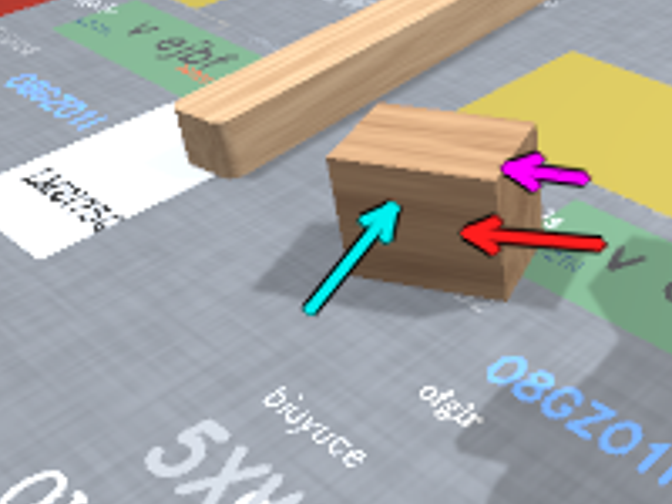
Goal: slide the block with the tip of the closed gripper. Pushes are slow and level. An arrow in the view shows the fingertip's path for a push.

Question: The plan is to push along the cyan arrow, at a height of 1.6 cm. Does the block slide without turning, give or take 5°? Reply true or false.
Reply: false
